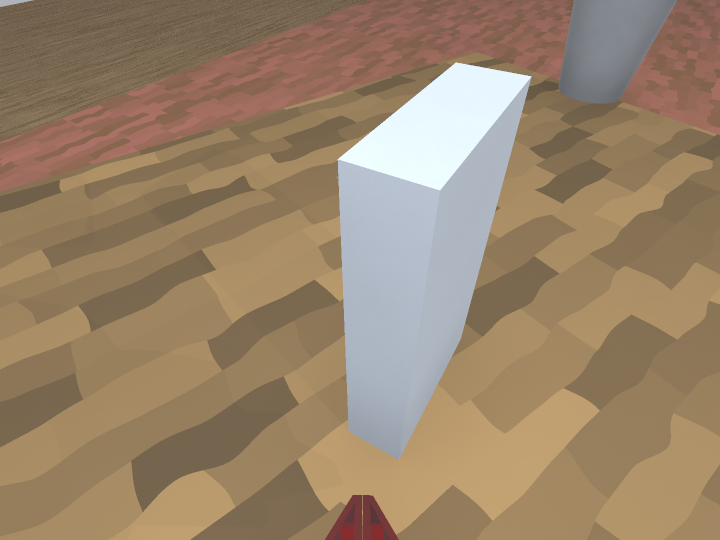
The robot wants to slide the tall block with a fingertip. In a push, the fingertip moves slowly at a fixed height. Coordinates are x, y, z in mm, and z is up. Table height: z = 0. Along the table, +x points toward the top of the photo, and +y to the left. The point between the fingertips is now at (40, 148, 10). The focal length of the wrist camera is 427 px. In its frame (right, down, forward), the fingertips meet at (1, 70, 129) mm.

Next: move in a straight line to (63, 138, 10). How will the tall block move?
It slides along with almost no turn.

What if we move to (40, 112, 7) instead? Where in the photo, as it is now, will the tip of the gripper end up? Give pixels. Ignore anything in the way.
(480, 505)
